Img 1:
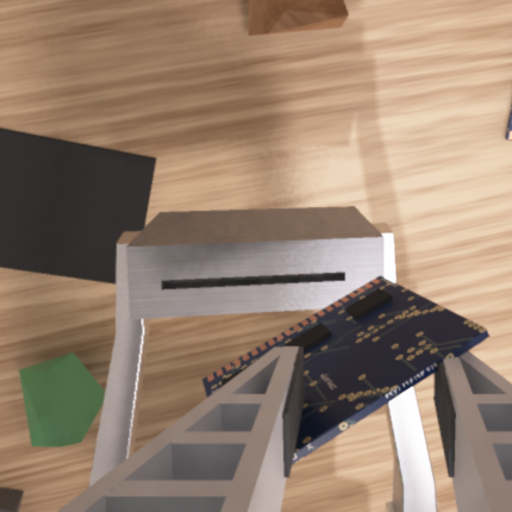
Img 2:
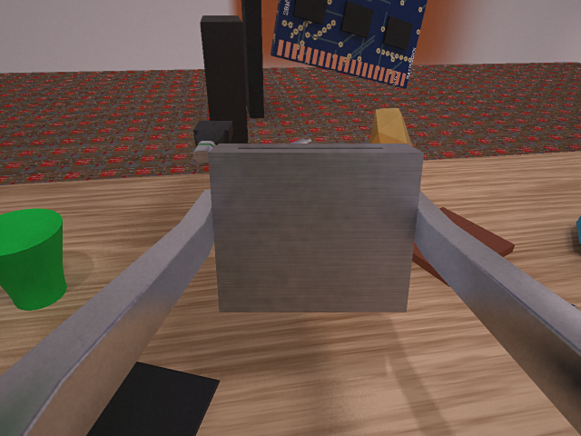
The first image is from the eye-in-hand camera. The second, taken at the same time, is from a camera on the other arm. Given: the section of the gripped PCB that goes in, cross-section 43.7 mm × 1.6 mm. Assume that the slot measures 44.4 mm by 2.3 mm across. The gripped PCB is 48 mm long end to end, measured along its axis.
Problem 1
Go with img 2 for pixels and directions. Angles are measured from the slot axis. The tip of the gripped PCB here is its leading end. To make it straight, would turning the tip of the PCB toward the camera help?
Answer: No
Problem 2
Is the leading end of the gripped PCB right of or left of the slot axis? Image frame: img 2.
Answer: Right
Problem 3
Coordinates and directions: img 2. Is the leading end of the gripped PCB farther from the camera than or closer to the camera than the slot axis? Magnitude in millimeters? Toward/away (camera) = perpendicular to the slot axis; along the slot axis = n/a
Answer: Closer, 4.5 mm
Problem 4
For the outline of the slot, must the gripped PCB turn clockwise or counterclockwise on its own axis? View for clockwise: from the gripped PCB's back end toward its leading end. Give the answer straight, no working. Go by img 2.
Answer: Clockwise
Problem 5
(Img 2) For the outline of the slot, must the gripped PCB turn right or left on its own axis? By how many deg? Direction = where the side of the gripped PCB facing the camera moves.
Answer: Left, 25°
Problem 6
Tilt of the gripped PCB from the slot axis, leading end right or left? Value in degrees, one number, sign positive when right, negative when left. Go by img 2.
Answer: -10
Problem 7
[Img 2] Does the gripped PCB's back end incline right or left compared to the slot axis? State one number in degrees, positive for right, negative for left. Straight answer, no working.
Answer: +10
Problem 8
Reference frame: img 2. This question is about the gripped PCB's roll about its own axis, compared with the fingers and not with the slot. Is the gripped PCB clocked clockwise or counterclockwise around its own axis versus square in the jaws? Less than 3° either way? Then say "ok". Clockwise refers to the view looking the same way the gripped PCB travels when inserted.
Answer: Counterclockwise
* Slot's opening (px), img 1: (255, 280)
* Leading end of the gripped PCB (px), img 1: (296, 327)
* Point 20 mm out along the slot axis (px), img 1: (254, 304)
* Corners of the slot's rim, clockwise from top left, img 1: (161, 280), (345, 271), (345, 280), (161, 289)
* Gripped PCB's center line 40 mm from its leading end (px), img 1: (353, 390)
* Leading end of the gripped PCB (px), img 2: (344, 73)
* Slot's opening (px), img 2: (310, 148)
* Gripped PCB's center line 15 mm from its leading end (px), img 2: (355, 14)
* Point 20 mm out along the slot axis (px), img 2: (311, 78)
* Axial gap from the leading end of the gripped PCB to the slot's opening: 21.3 mm
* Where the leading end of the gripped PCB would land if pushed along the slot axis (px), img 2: (340, 151)
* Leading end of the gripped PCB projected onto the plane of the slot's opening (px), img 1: (291, 299)
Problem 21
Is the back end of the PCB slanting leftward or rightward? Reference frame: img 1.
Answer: It slants rightward.
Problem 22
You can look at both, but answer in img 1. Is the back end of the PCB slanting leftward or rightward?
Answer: It slants rightward.
